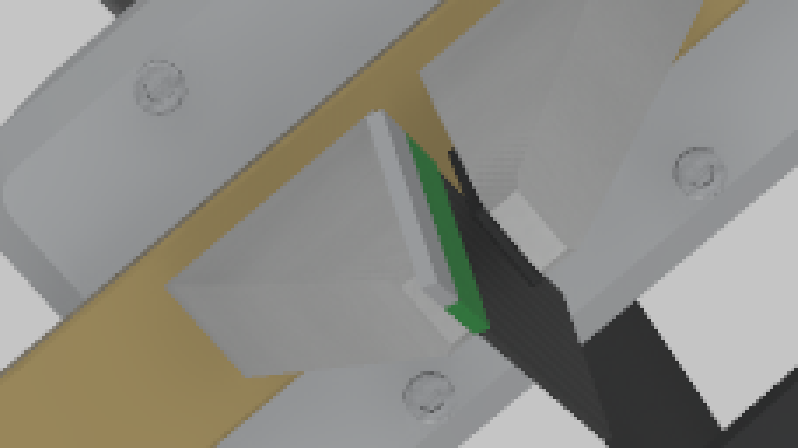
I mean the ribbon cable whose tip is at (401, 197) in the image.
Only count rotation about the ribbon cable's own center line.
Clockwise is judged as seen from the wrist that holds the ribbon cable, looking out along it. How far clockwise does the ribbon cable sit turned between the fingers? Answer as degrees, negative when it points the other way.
-18
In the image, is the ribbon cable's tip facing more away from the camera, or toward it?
toward
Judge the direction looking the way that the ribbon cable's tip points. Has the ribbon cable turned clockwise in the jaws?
no
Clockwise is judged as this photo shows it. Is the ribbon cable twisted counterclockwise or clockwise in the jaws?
clockwise
